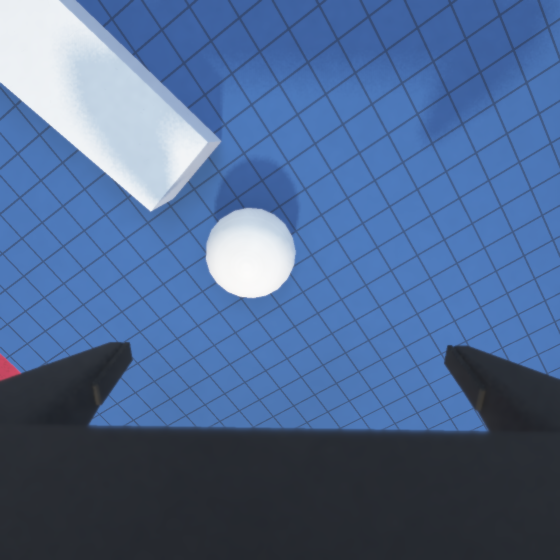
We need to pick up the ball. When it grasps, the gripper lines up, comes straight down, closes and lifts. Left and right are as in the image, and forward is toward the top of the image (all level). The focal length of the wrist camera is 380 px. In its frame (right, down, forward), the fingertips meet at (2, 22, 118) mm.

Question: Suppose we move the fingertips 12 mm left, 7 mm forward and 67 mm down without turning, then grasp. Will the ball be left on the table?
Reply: No
